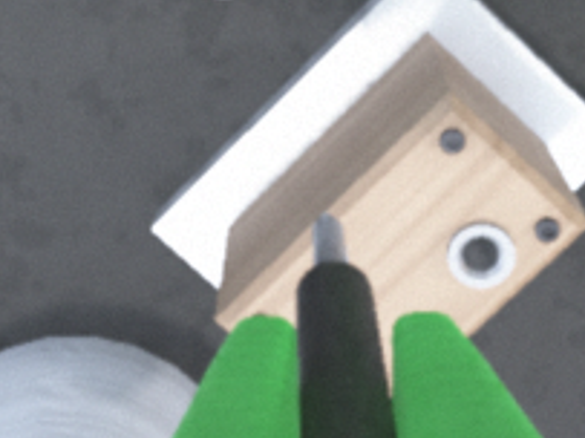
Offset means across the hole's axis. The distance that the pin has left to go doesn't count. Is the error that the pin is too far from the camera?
No
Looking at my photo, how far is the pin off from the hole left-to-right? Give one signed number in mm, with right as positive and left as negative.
-22.4 mm
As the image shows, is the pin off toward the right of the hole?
No
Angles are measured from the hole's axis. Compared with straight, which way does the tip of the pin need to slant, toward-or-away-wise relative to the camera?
Toward the camera
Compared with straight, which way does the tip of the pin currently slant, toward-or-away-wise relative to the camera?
Away from the camera
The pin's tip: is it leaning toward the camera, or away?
away
